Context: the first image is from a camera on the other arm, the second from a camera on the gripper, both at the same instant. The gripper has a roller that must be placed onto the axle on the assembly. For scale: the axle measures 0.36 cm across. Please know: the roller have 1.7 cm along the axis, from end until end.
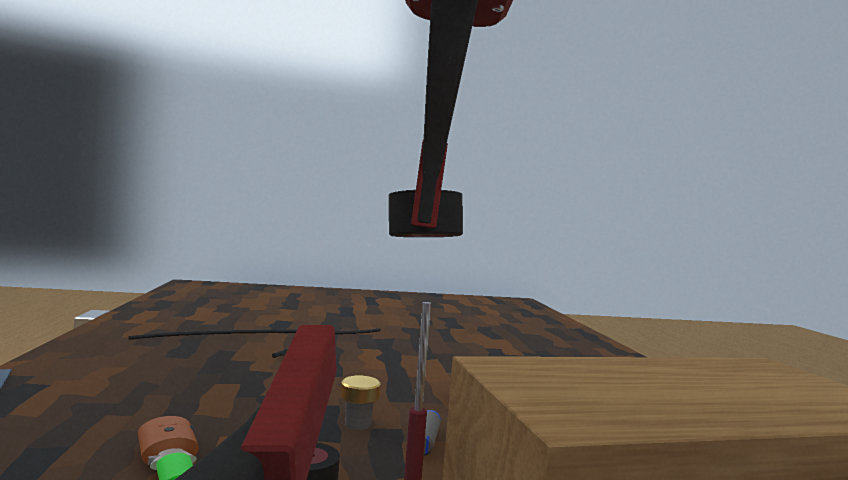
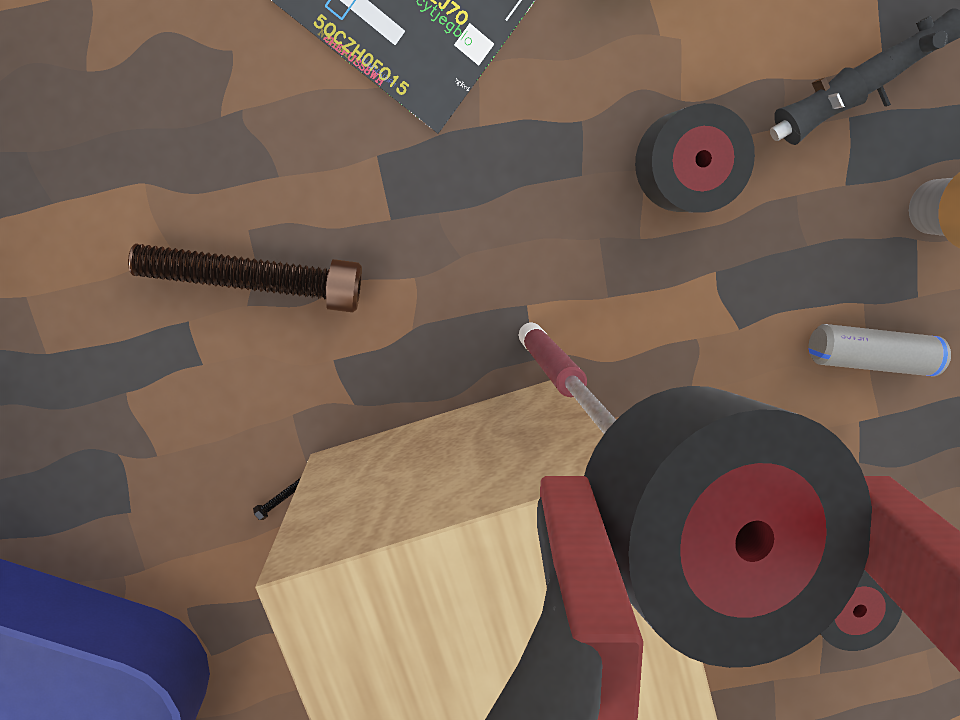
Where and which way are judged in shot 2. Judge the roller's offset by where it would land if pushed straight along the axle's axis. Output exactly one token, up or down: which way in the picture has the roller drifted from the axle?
up
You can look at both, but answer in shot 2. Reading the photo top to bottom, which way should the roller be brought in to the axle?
Toward the bottom
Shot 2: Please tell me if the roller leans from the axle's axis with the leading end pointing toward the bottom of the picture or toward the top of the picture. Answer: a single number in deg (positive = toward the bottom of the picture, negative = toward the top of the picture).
5
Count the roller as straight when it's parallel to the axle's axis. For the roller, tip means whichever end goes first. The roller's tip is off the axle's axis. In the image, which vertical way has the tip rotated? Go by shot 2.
Down
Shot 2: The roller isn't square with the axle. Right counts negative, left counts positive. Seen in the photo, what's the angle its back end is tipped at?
-6°
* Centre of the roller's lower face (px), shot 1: (425, 235)
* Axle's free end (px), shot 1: (426, 302)
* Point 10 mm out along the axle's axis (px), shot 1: (428, 279)
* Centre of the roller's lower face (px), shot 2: (684, 495)
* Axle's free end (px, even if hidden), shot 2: (626, 446)
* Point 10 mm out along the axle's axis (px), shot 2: (643, 466)
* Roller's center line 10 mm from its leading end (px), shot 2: (721, 519)
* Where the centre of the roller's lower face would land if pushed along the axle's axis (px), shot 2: (626, 432)
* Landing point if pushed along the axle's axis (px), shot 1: (420, 302)
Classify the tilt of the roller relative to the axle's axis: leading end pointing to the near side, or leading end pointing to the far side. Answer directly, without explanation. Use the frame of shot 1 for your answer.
Near side
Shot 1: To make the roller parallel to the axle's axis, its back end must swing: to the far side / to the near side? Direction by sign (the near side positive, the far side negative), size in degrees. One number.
7
